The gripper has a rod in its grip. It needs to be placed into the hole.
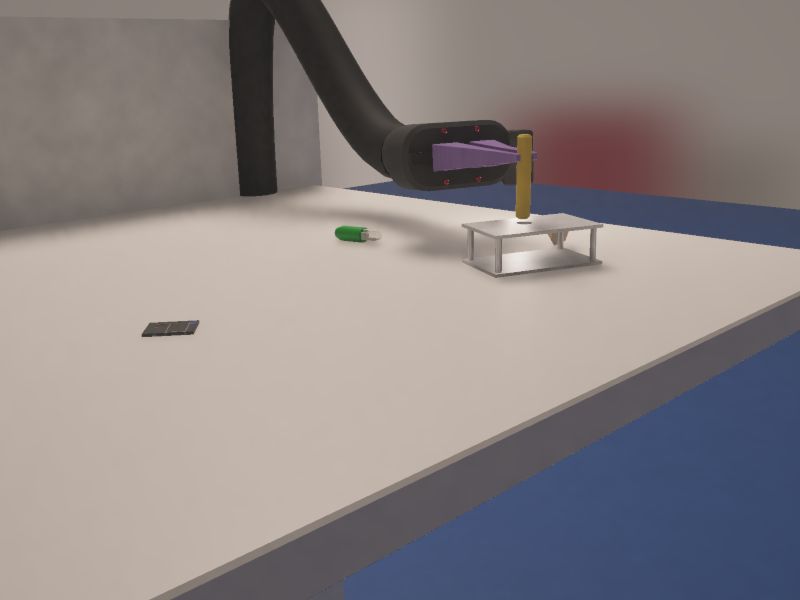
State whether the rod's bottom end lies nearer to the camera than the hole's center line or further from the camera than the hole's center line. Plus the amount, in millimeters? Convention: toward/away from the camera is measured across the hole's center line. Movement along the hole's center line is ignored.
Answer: Unclear from this view: probably between 3.0 mm nearer and 15.0 mm further. A closer look or another angle would help.
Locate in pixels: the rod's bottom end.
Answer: [522, 218]
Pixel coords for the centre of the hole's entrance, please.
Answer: [524, 222]
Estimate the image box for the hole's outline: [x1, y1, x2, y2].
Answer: [516, 221, 531, 224]
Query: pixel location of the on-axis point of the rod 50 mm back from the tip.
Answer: [524, 156]
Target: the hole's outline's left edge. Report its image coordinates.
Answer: [516, 222]
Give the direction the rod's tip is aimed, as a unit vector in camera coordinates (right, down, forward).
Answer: [0.01, 0.97, 0.25]
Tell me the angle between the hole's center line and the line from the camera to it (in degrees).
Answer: 79.4 deg
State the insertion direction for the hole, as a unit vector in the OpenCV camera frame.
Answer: [0.03, 0.96, 0.27]
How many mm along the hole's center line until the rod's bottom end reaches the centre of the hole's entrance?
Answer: 3.3 mm
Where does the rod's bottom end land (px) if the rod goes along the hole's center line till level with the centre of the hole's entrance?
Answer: [522, 222]
